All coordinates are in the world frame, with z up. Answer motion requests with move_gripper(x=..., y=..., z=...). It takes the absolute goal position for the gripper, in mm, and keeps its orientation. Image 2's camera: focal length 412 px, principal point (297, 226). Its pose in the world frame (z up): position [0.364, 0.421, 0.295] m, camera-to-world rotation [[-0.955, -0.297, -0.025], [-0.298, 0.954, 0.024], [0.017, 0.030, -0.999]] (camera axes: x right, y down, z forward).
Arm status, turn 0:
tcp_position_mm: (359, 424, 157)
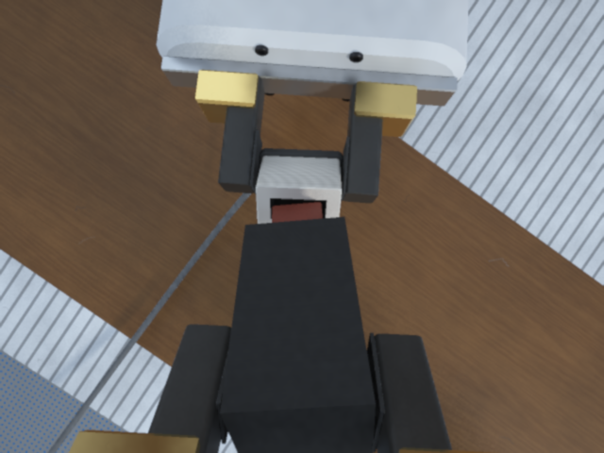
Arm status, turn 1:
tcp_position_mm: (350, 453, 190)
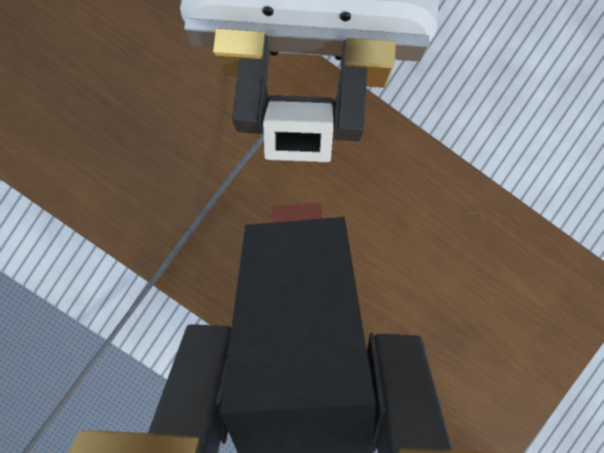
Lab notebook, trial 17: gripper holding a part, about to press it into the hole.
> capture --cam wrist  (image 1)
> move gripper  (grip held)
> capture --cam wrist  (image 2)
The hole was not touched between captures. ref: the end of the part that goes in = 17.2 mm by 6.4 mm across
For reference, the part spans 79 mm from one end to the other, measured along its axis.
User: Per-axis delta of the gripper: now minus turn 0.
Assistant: (-9, 29, 33)

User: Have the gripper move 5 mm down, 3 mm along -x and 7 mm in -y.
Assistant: move_gripper(x=347, y=446, z=185)
